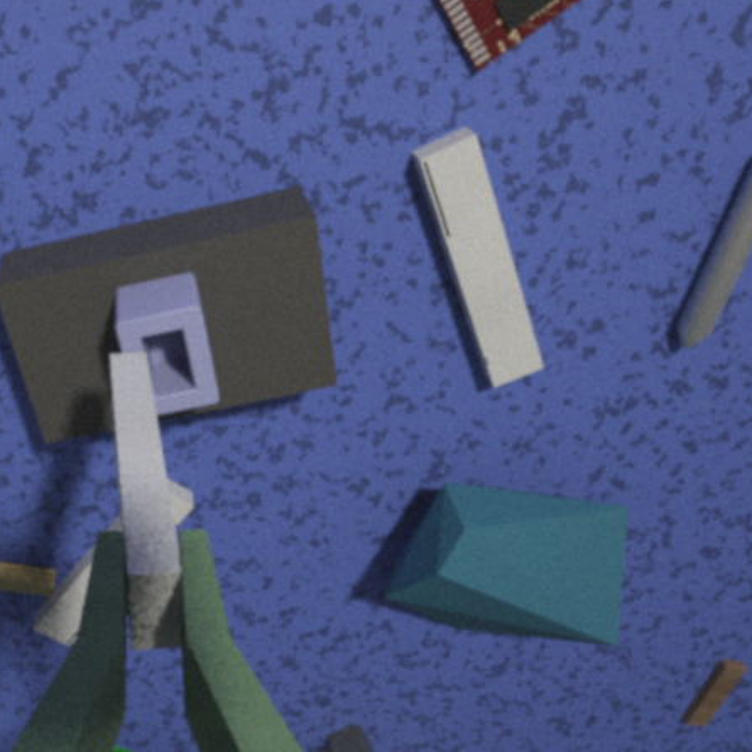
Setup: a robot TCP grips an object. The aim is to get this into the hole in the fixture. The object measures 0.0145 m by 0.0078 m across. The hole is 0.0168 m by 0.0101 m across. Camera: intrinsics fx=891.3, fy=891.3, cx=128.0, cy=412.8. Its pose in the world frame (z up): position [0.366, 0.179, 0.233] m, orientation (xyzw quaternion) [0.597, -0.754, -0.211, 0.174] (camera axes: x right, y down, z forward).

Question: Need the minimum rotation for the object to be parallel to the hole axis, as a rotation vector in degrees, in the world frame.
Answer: [-3, -2, 0]
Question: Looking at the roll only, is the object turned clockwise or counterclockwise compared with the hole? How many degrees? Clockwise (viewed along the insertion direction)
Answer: 12° clockwise
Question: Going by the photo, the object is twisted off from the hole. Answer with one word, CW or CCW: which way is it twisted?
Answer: CW
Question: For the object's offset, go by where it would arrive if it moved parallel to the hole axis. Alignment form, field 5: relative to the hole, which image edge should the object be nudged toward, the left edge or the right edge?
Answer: Right edge
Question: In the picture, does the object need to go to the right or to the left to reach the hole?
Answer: It needs to go to the right.
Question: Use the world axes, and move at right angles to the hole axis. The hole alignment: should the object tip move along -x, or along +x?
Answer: -x
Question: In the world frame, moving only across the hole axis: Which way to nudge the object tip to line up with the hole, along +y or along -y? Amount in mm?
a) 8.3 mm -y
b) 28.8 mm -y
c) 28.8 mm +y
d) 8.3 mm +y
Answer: a
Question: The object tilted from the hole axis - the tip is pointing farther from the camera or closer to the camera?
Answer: Farther
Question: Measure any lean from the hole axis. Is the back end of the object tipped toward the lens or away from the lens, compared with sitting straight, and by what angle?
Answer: Toward the lens, 3°
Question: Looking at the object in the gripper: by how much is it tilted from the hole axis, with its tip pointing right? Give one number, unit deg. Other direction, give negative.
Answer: -3
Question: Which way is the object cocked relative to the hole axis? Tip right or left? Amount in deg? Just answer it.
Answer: 3° left
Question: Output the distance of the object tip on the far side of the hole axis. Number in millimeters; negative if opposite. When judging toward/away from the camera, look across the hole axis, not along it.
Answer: -6.1
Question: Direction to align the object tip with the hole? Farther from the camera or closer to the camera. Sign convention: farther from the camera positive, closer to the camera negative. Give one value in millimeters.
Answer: 6.1
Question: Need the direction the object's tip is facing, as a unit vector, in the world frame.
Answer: [-0.04, 0.05, -1.00]
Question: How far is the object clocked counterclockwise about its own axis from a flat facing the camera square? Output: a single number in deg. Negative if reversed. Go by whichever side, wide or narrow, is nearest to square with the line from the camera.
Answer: -4
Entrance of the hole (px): [168, 364]
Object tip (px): [128, 382]
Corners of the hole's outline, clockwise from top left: [140, 338], [182, 330], [195, 389], [155, 398]
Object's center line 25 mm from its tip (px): [135, 440]
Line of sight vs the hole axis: 29°
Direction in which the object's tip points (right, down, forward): [-0.05, -0.48, 0.87]
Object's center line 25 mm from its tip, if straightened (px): [130, 446]
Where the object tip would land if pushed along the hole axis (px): [128, 344]
